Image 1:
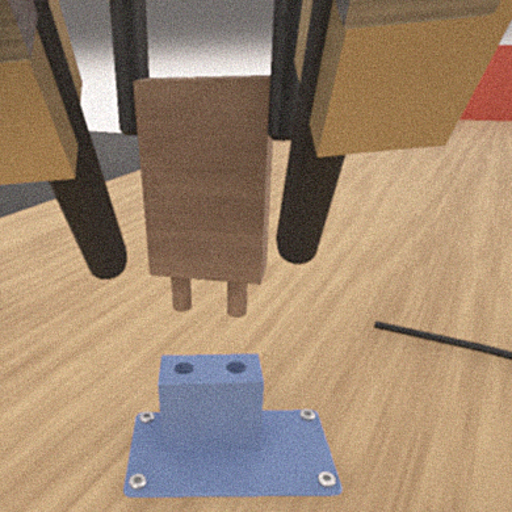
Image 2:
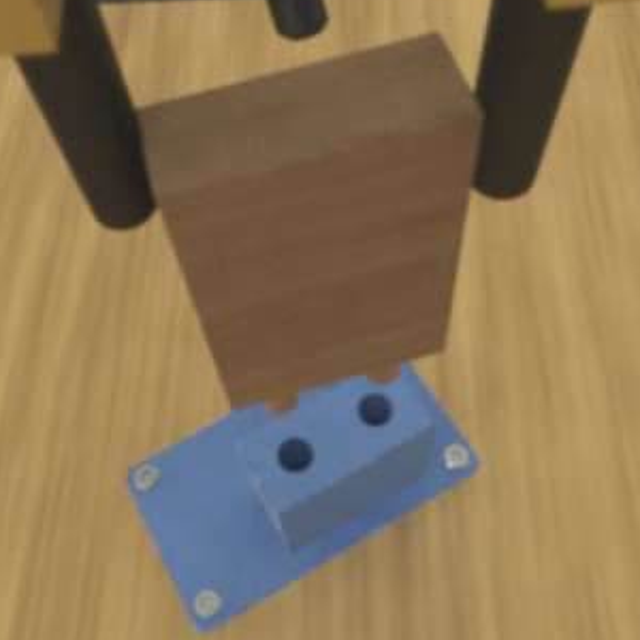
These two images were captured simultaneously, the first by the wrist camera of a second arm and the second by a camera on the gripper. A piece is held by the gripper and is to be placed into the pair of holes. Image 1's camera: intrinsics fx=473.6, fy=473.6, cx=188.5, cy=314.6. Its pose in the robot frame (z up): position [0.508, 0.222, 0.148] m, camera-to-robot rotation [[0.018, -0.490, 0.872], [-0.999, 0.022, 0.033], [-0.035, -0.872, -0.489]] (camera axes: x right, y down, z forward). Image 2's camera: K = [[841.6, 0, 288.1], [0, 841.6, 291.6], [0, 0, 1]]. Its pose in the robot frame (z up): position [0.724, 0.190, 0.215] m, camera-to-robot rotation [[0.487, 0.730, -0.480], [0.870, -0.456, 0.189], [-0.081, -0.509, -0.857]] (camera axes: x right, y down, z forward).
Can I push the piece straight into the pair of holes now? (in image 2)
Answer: No. Turn the piece 14° anticlockwise, as seen from its top. Then push it straight in.
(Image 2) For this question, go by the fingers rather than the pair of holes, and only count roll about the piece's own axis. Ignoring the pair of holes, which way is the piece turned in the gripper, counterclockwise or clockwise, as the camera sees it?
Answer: It's turned counterclockwise in the gripper.
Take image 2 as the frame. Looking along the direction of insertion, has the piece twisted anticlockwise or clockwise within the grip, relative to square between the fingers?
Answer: anticlockwise
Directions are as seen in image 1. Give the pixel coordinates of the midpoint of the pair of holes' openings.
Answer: (210, 367)
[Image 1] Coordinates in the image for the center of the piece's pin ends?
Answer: (209, 310)
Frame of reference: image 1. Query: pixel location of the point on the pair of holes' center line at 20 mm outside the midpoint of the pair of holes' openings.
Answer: (209, 324)
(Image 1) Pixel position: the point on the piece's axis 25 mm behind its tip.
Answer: (208, 247)
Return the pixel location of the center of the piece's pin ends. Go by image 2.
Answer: (331, 384)
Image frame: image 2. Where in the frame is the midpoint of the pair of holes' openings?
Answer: (335, 432)
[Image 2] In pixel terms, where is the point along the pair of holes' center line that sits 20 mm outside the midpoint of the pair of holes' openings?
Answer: (332, 396)
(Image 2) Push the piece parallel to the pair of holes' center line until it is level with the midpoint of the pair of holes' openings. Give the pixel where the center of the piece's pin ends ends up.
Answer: (335, 432)
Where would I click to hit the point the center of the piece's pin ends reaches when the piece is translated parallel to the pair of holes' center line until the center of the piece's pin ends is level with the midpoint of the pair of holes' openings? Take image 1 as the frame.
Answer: (210, 367)
